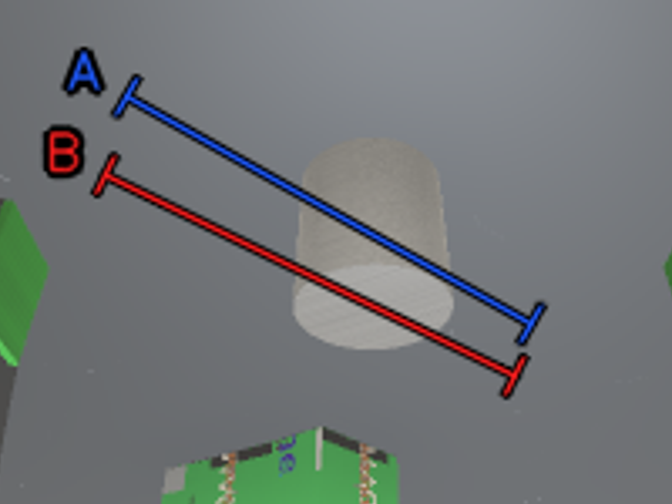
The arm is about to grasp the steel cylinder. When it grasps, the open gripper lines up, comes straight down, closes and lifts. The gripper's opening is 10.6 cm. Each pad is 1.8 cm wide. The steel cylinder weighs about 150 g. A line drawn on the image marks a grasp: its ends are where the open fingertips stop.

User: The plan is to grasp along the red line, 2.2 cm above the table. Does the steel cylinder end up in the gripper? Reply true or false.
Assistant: true
